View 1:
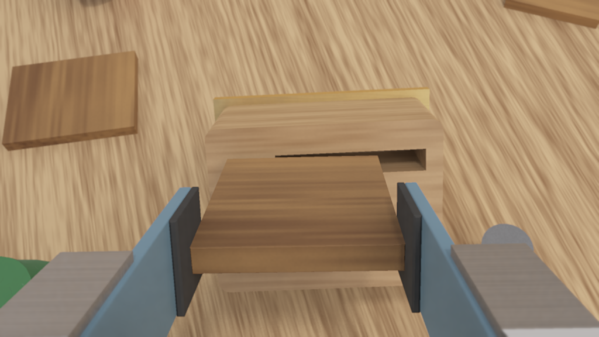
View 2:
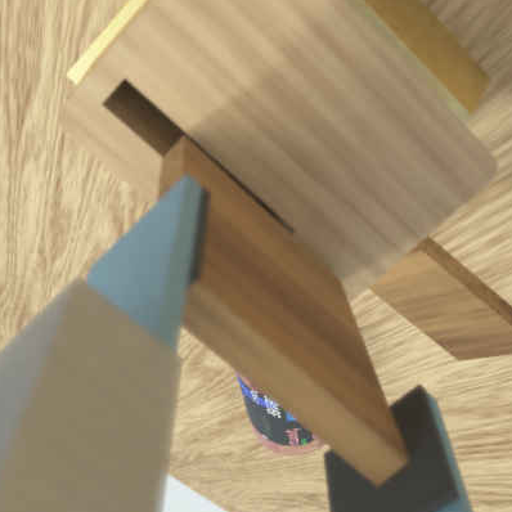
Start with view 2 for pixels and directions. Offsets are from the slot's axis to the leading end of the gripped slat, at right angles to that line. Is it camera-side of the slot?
No.

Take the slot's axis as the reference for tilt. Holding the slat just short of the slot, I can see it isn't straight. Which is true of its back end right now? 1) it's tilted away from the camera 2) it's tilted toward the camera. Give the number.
2

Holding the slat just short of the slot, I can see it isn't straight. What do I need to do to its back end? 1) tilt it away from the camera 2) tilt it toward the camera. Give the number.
1

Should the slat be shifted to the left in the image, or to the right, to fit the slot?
It should be shifted to the left.

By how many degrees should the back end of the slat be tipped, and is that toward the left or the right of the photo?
2°, toward the left.

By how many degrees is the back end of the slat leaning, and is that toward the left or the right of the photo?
2°, toward the right.

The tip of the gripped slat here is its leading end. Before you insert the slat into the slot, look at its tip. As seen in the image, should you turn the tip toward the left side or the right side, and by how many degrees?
The right side, 2 degrees
